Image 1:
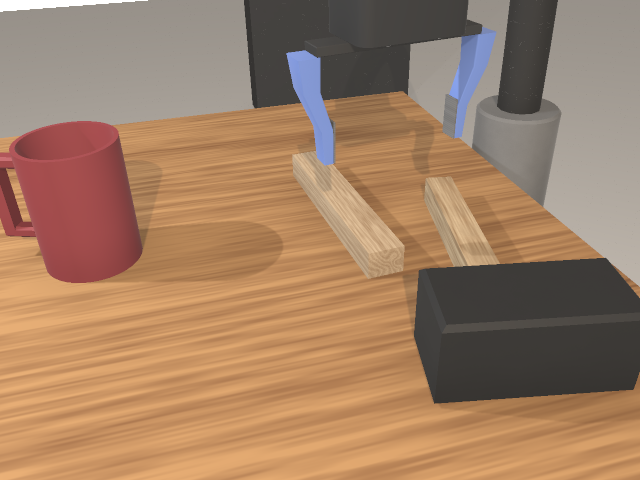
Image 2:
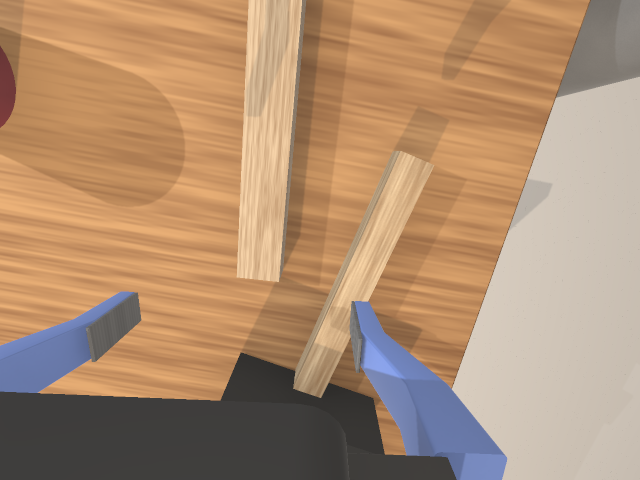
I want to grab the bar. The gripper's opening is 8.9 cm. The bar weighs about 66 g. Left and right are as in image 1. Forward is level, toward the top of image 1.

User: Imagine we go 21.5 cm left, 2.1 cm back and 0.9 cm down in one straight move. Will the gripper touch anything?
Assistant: No.
